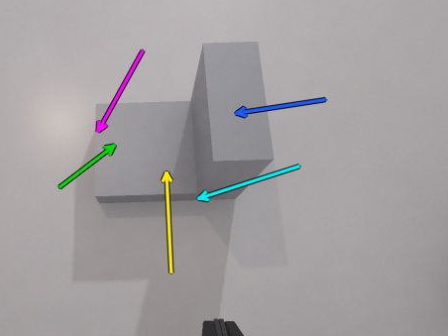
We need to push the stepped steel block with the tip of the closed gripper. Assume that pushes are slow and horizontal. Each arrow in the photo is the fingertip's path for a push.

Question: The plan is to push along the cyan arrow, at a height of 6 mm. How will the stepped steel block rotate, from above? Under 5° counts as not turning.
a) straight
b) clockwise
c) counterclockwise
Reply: b
